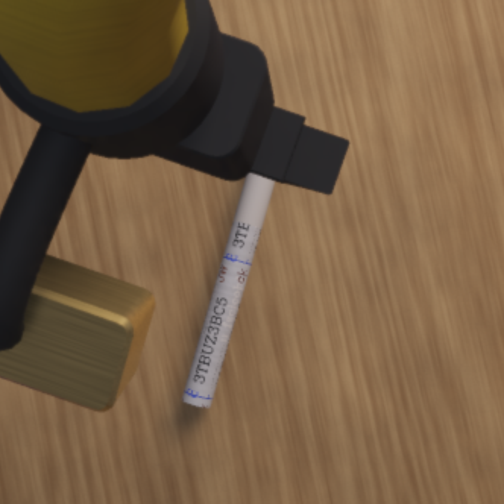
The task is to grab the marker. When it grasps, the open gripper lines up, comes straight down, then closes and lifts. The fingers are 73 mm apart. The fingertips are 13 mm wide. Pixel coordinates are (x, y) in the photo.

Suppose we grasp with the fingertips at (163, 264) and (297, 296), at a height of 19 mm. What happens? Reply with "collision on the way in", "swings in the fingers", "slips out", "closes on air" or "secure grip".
closes on air
